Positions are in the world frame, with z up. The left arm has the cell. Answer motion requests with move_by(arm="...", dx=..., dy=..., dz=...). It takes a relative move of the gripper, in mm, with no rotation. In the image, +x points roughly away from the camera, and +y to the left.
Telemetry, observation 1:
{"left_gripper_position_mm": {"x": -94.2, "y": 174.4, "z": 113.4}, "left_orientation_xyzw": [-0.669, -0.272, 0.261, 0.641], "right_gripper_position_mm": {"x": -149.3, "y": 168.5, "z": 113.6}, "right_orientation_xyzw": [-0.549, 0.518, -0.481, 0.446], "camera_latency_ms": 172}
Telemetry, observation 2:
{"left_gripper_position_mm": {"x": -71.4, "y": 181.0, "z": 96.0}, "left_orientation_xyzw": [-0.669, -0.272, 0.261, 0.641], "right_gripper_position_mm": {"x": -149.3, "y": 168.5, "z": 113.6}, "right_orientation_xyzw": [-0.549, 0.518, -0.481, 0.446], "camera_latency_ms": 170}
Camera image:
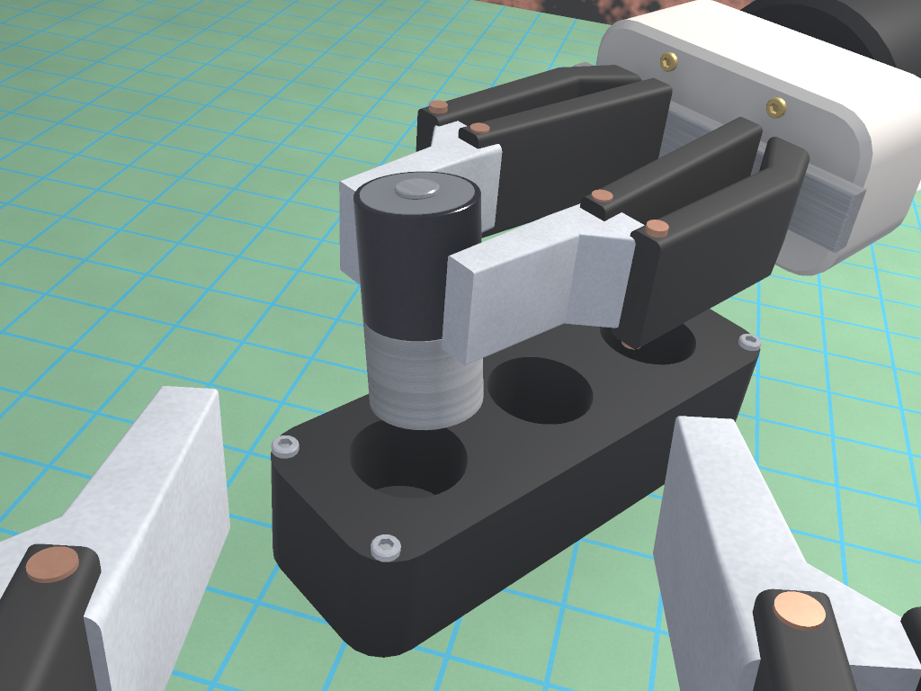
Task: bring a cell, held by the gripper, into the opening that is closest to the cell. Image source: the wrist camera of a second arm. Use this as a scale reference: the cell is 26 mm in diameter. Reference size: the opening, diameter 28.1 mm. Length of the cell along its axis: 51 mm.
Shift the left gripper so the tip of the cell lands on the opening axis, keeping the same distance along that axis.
move_by(arm="left", dx=-1.9, dy=2.8, dz=0.0)
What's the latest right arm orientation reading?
[-0.549, 0.518, -0.481, 0.446]
